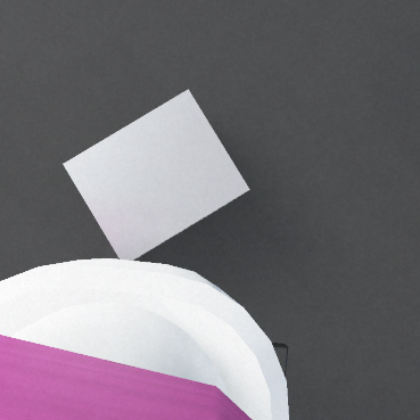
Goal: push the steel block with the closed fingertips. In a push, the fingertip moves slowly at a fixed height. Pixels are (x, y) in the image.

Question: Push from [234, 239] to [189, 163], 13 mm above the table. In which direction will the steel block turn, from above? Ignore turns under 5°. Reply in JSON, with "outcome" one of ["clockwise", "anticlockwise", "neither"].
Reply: {"outcome": "anticlockwise"}
